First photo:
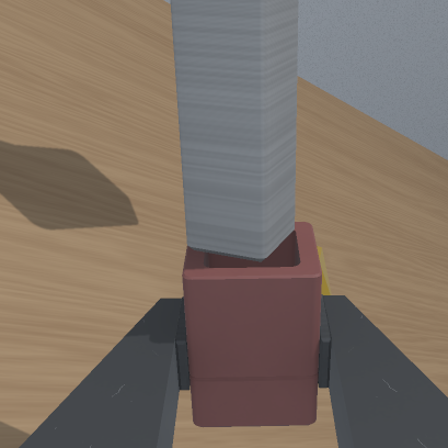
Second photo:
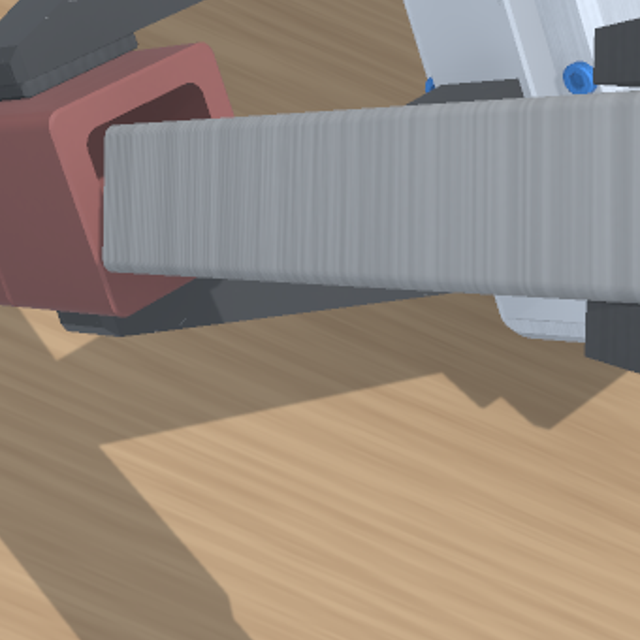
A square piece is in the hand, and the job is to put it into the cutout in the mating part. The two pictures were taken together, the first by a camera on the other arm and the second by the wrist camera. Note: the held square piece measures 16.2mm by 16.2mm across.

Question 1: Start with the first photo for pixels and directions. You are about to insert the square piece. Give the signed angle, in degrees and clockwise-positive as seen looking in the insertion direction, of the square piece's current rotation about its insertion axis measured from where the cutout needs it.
+24°
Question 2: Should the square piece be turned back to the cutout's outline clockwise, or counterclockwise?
counterclockwise
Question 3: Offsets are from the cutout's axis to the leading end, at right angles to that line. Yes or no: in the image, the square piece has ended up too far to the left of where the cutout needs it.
Yes
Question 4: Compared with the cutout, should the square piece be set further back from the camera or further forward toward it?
Further forward
